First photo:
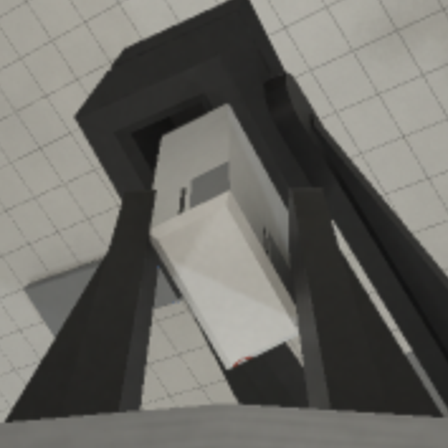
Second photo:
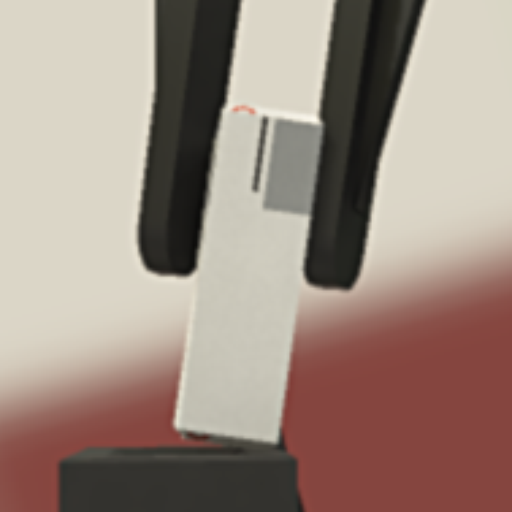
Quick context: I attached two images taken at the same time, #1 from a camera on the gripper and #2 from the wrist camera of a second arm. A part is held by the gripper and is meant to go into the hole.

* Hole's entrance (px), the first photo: [196, 182]
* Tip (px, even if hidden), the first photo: [227, 174]
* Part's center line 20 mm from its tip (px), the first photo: [227, 234]
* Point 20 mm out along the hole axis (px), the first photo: [169, 253]
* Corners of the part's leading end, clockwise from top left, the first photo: [172, 137], [225, 110], [280, 211], [228, 236]
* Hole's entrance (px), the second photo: [177, 450]
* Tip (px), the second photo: [220, 442]
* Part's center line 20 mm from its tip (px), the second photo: [247, 255]
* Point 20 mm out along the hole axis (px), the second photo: [174, 262]
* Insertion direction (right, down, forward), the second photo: [0.02, 1.00, 0.02]
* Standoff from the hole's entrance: 1 mm
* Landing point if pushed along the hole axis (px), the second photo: [220, 450]
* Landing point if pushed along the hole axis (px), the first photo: [227, 172]
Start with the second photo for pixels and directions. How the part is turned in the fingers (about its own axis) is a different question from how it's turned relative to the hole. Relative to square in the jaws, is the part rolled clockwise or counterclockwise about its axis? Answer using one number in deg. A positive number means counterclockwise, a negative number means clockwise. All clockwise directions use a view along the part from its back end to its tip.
28
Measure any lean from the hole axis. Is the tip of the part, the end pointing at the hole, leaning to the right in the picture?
No
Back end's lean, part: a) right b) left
a
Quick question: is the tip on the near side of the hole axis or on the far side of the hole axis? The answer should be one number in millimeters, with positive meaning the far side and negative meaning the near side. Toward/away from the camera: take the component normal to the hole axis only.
0
